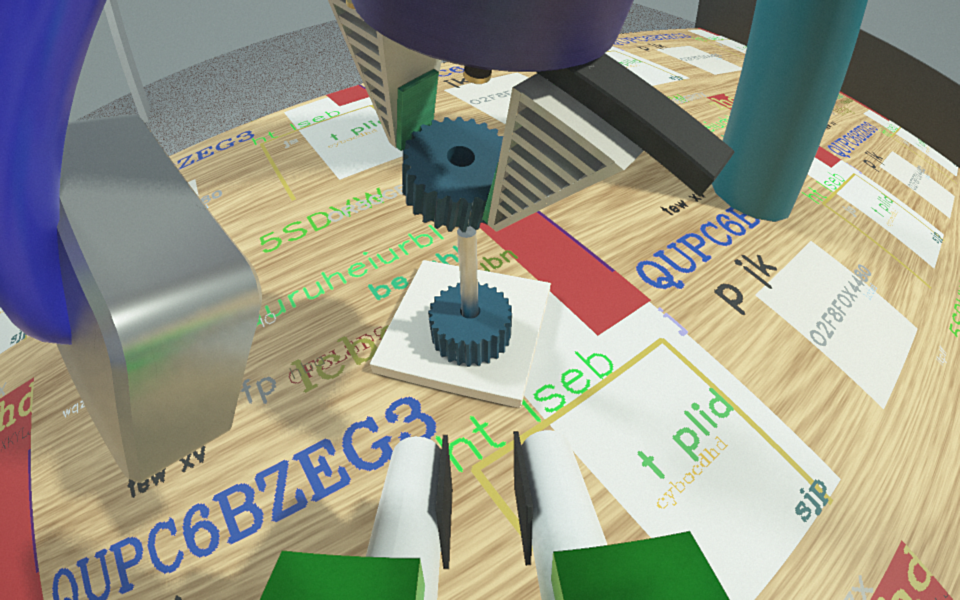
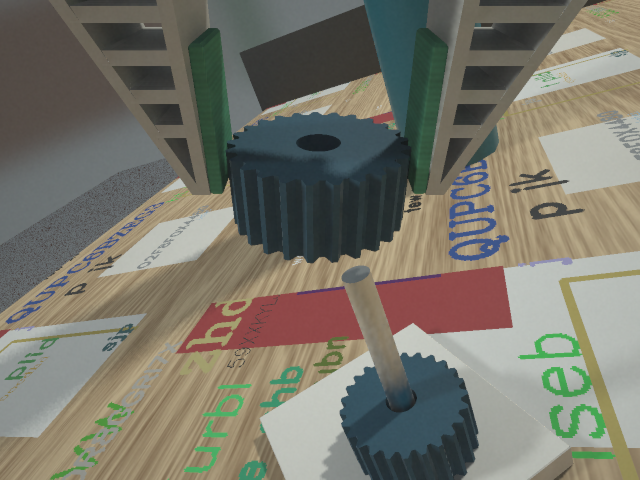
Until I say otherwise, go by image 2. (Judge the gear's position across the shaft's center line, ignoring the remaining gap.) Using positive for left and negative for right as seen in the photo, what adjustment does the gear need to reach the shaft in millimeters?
-2.9 mm
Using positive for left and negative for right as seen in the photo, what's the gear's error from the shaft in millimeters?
+2.9 mm
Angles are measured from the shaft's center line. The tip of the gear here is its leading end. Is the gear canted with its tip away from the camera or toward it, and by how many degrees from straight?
Tip away from the camera, 11°
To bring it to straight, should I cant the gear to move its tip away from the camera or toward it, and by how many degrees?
Tip toward the camera, 11°
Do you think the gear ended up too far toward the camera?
Yes
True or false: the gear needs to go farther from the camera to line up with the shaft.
True
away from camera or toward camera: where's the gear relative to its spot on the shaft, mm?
toward camera, 1.1 mm
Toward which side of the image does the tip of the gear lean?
Left
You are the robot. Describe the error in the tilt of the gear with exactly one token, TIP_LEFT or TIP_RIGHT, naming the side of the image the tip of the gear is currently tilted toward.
TIP_LEFT
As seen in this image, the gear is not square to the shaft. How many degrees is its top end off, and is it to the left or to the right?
18 degrees, to the right
